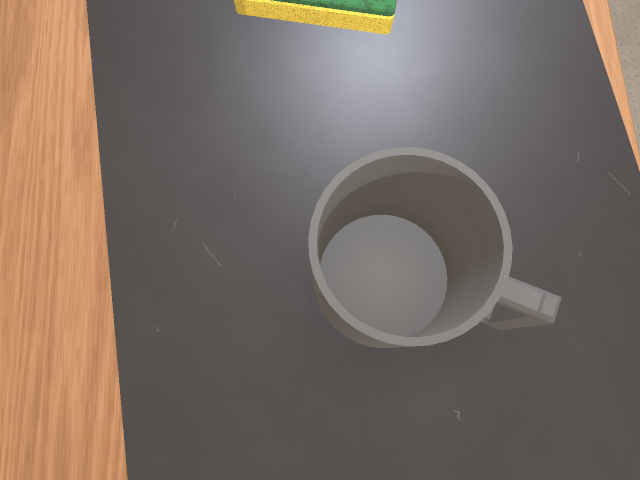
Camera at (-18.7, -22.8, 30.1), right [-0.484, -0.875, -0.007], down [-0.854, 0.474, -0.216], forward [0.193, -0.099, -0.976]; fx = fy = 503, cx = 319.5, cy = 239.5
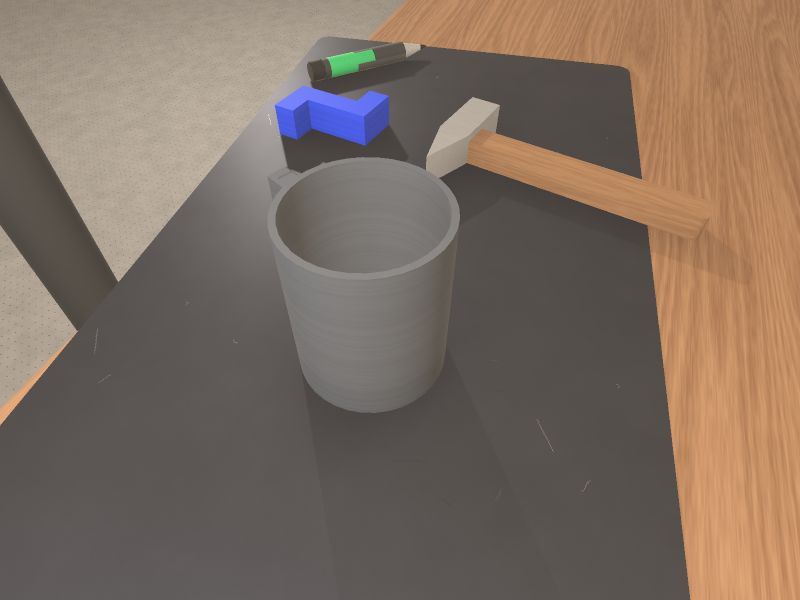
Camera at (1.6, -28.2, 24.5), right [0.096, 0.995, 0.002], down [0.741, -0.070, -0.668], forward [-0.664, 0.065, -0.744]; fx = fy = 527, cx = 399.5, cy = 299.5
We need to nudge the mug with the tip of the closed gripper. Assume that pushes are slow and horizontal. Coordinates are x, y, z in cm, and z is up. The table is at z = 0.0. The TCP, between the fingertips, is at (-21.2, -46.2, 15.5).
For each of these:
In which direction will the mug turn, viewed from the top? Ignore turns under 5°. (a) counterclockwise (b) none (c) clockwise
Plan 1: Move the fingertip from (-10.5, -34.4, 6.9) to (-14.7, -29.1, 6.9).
a
